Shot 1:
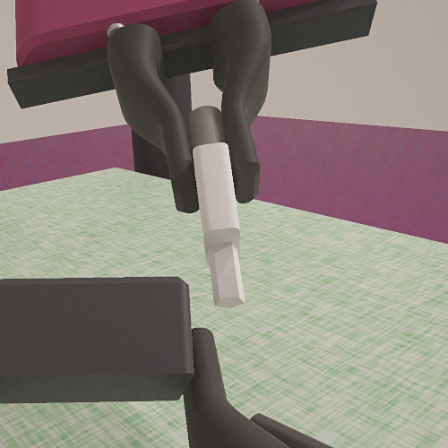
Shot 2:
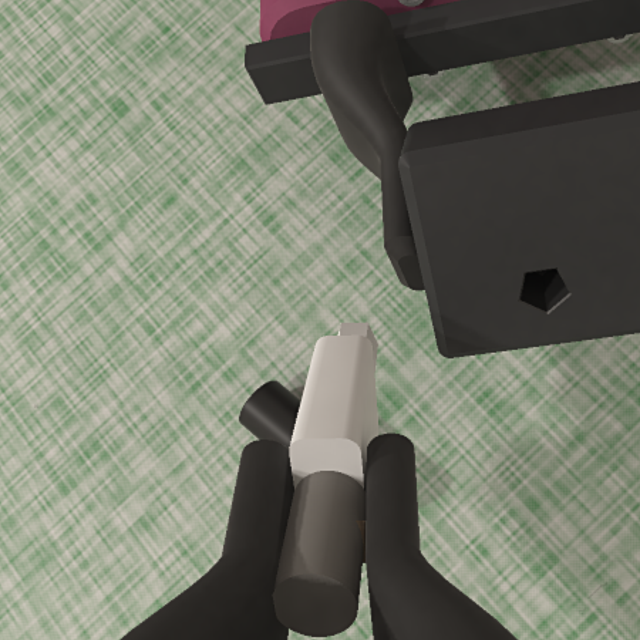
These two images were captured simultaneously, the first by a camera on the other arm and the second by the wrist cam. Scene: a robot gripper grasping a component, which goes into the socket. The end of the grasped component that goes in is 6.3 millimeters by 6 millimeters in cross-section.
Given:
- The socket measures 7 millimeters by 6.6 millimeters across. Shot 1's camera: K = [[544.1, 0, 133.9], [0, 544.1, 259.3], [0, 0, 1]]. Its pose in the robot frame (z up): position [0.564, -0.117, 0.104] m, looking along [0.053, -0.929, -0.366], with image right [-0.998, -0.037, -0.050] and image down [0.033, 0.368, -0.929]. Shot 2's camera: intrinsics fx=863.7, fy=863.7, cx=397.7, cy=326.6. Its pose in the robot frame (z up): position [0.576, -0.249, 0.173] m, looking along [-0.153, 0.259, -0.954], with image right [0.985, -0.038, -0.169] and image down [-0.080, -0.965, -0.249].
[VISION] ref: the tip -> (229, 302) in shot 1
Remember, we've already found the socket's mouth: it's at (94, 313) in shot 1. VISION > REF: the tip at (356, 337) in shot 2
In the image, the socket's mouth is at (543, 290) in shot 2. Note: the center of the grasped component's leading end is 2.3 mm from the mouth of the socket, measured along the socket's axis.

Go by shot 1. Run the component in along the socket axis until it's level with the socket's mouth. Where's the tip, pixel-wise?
(230, 313)
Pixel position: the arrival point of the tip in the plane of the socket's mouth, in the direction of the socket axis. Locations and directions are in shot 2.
(358, 329)
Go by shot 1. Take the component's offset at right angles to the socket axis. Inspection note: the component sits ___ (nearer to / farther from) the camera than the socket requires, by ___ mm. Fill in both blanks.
Farther from, 4 mm
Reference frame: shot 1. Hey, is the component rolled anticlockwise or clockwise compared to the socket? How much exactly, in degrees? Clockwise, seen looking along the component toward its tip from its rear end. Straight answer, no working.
9° clockwise
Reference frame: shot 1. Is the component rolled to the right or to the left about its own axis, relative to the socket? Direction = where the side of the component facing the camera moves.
Left
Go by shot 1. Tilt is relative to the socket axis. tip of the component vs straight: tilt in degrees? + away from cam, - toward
-4°
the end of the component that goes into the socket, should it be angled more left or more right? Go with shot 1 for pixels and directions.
left
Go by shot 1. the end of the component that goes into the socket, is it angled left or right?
right
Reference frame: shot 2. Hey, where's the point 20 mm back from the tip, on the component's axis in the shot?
(342, 425)
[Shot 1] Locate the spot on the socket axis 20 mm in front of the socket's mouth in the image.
(95, 222)
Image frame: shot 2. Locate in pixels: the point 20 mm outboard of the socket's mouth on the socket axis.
(553, 363)
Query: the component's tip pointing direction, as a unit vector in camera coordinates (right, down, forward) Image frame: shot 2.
[0.04, -0.54, 0.84]
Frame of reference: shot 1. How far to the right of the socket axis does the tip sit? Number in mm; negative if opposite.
27
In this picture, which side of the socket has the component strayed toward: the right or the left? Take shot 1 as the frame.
It has strayed toward the right.
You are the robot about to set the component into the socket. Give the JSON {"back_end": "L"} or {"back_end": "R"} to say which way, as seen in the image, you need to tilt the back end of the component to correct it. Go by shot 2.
{"back_end": "L"}
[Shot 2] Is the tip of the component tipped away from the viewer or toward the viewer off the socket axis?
Toward
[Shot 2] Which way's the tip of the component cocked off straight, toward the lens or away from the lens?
Toward
